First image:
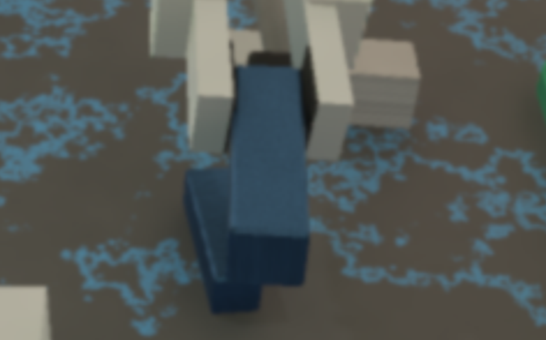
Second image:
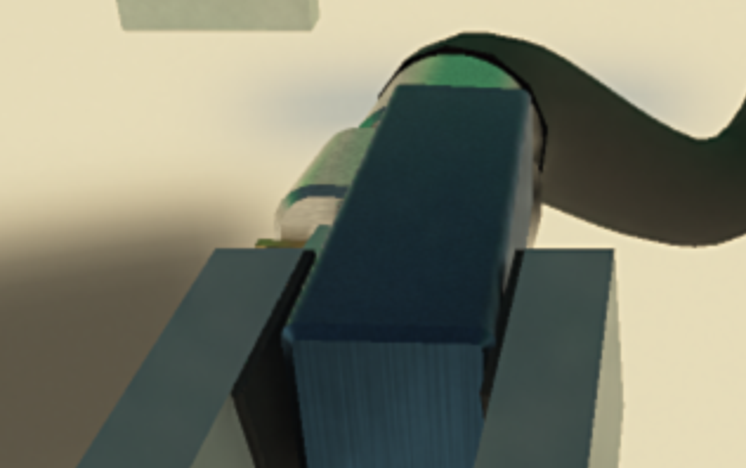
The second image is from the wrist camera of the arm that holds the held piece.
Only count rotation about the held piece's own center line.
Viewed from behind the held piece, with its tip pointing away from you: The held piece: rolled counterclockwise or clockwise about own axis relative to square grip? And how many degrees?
4° clockwise

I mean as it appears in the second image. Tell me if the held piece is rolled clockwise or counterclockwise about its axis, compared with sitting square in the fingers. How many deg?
4° clockwise

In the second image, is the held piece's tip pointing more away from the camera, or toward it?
Away
